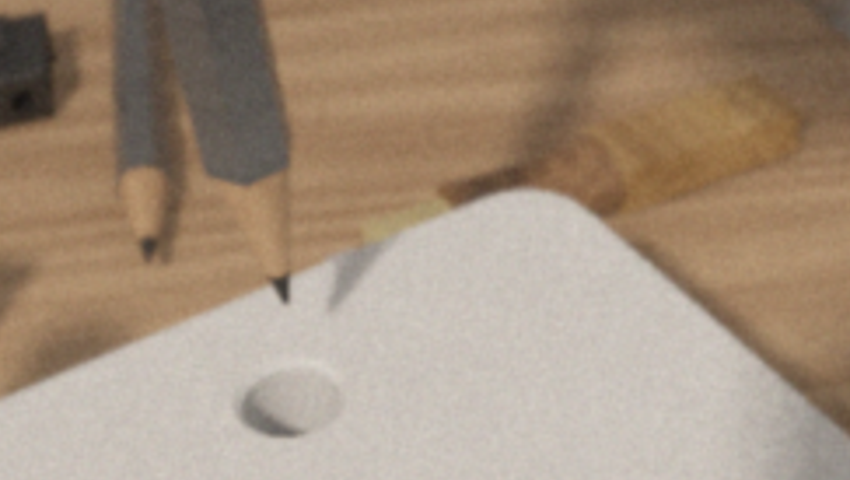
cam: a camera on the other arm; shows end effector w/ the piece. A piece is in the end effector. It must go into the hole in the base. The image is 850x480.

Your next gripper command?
Tilt the piece's top 4.3° to the right and 3.7° away from the viewer, pivoting on its bottom. Shift the piece 0.09 cm to the left and 0.33 cm toward the viewer. Then slide it straight in.
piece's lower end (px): (286, 301)
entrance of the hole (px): (290, 396)
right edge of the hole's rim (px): (340, 387)
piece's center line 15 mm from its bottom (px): (252, 169)
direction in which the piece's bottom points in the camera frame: [0.05, 0.70, 0.72]
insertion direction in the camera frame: [-0.01, 0.75, 0.66]
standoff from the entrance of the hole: 0.79 cm
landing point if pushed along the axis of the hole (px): (296, 369)
